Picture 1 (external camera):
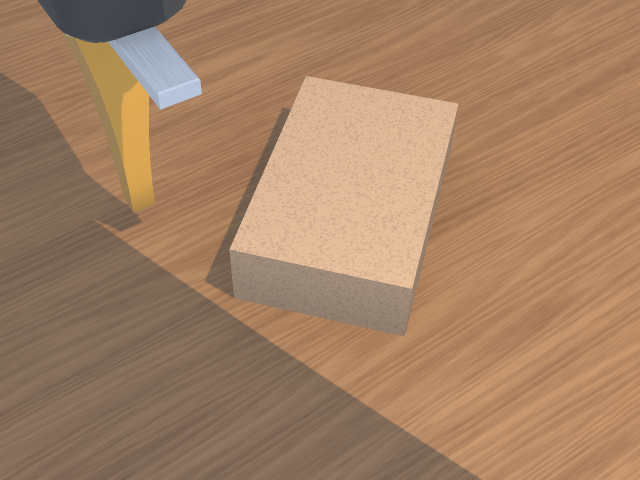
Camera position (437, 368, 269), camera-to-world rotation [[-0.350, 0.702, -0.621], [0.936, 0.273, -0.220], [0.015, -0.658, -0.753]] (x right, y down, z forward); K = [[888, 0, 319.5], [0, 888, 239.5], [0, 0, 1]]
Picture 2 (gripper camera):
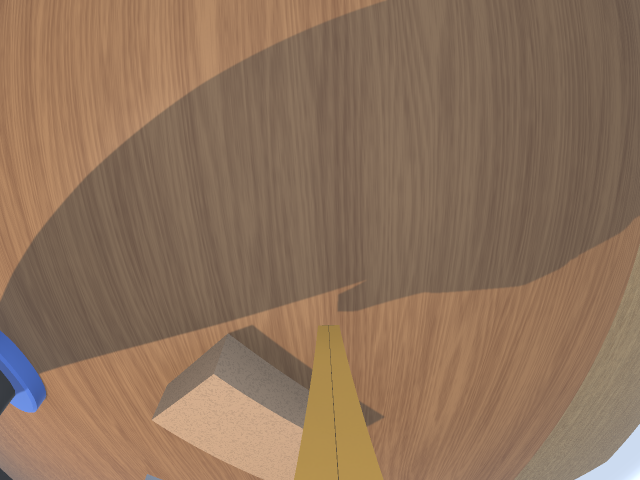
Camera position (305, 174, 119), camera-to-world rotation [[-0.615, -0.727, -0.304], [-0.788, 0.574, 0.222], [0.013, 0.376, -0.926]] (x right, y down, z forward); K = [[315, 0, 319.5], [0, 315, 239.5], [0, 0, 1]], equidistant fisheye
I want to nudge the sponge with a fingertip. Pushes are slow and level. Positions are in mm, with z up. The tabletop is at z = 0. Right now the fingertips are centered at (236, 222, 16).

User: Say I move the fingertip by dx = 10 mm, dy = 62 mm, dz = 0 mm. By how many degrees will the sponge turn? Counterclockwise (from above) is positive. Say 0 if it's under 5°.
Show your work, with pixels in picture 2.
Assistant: The push goes from (328, 331) to (215, 376).
In picture 2, it goes mostly left.
The center of mass is at (260, 426).
The push's line passes above the center of mass.
Pushing left, above the center of mass, turns it counterclockwise.
Answer: 16

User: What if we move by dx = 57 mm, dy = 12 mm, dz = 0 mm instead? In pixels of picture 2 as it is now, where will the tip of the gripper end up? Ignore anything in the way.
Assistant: (210, 249)

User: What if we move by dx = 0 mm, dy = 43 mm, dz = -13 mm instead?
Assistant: (259, 355)

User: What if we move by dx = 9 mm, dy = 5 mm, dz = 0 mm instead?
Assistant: (306, 325)

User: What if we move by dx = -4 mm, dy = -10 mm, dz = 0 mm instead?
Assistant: (353, 325)
